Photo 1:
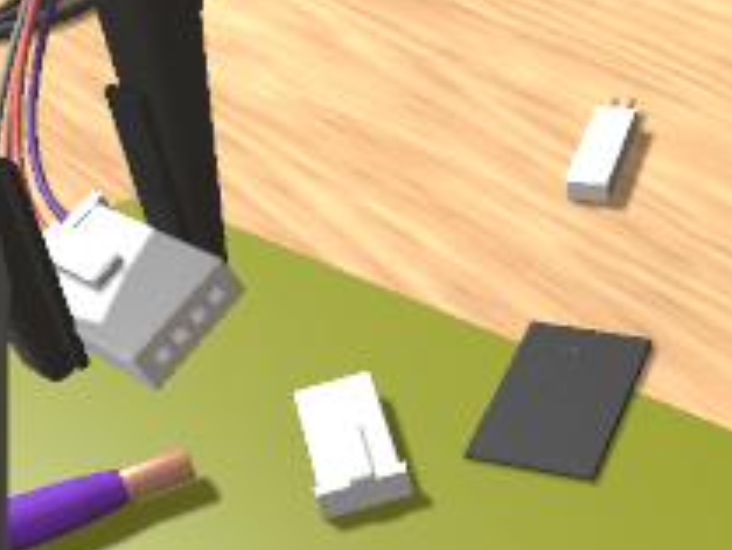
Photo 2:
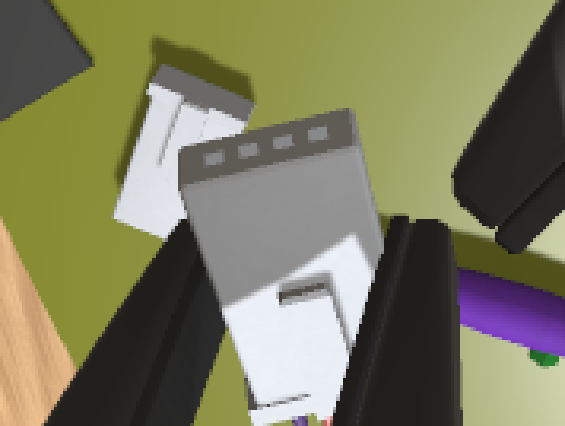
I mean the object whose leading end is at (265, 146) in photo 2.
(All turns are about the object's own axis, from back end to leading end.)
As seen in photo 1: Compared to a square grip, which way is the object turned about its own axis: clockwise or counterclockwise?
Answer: counterclockwise

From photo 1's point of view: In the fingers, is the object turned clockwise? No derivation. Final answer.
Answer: no

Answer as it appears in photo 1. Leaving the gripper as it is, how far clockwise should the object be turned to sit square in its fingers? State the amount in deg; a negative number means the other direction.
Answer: 19.7

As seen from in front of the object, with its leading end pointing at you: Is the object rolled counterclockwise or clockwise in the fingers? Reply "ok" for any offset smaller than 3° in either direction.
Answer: counterclockwise
